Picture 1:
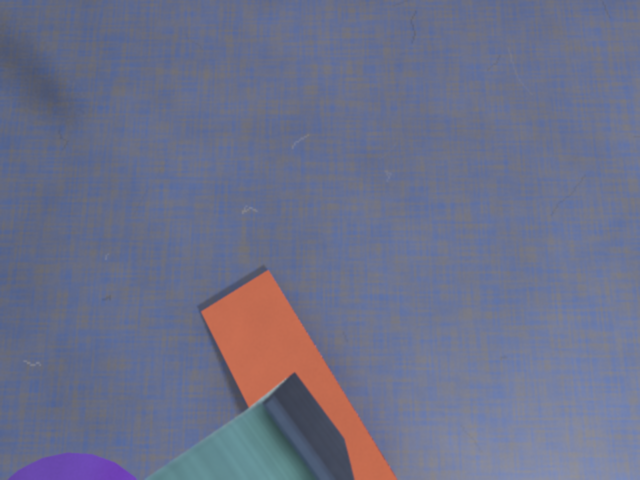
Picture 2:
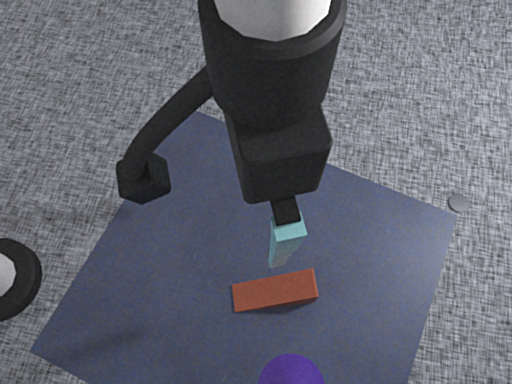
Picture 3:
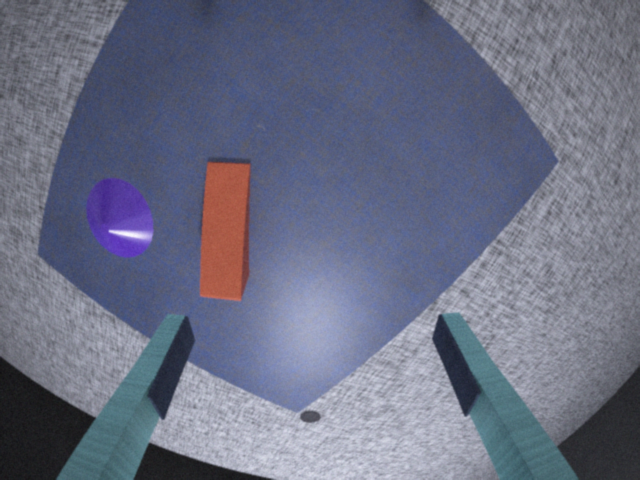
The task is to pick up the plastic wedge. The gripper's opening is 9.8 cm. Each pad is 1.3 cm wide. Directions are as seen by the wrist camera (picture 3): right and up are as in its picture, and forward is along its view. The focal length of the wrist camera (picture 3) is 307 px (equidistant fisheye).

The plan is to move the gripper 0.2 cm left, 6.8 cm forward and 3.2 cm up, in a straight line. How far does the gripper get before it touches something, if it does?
All the way

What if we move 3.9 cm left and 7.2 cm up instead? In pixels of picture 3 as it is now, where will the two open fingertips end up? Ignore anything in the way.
(117, 158) and (339, 145)

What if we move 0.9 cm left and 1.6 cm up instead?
(169, 288) and (415, 288)

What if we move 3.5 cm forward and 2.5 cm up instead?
(217, 261) and (412, 260)

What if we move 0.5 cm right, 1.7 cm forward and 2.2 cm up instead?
(214, 271) and (433, 269)

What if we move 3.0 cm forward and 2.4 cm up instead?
(213, 264) and (415, 262)

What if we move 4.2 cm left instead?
(112, 319) and (332, 330)

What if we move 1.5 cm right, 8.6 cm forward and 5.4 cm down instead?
(266, 369) and (405, 365)

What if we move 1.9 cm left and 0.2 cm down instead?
(153, 328) and (389, 333)
